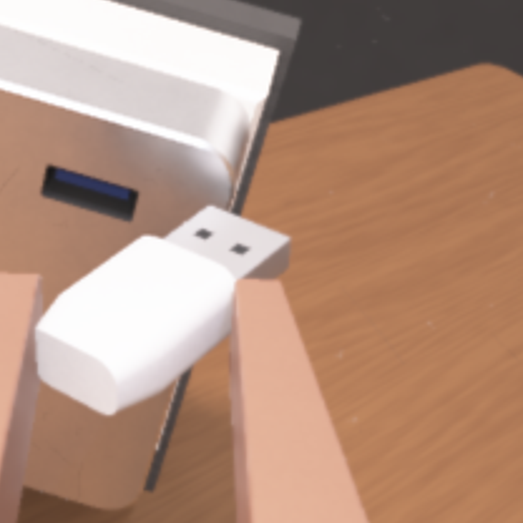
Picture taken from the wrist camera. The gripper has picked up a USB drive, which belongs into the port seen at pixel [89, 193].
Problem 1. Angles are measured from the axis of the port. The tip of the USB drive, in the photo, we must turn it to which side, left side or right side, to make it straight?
left
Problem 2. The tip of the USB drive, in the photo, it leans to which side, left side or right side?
right
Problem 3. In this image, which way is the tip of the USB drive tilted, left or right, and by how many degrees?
Right, 25.9 degrees
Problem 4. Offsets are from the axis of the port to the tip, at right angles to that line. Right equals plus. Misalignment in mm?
20.5 mm
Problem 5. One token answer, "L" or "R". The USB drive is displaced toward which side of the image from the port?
R
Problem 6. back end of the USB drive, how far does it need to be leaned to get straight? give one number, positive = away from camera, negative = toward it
-13.6°
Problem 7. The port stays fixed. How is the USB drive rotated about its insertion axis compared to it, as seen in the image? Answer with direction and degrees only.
counterclockwise 12.4 degrees
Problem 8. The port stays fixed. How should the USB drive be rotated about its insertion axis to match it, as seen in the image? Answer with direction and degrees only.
clockwise 12.4 degrees
